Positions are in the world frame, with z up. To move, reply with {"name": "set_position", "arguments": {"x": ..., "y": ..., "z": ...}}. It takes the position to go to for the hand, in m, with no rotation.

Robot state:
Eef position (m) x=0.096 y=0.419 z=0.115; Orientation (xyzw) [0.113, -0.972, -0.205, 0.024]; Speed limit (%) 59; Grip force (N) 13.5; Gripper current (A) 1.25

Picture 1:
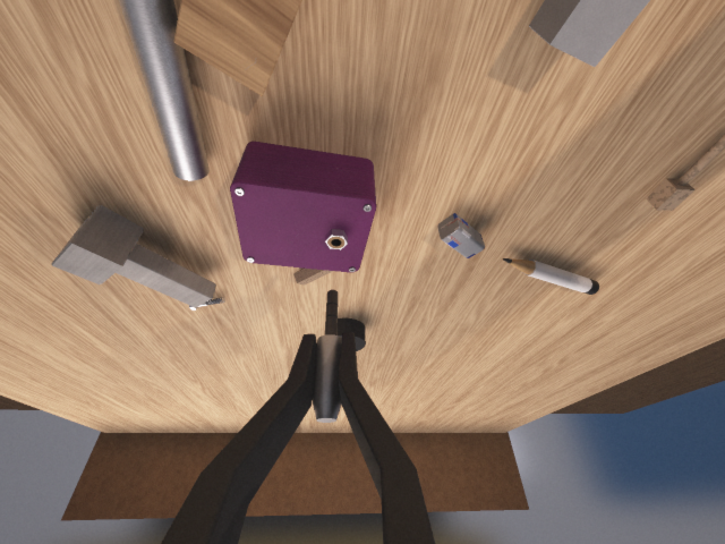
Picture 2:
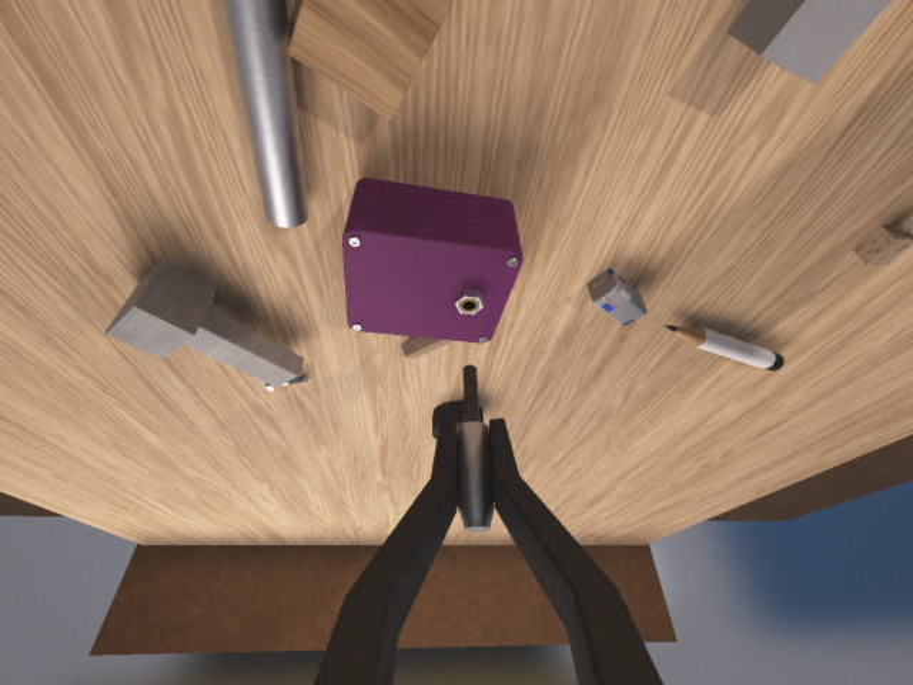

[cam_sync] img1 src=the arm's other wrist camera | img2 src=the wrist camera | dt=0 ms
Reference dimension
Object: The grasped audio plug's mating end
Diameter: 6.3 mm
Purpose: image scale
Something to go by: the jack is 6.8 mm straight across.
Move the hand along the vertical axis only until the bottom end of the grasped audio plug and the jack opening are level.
{"name": "set_position", "arguments": {"x": 0.096, "y": 0.419, "z": 0.080}}
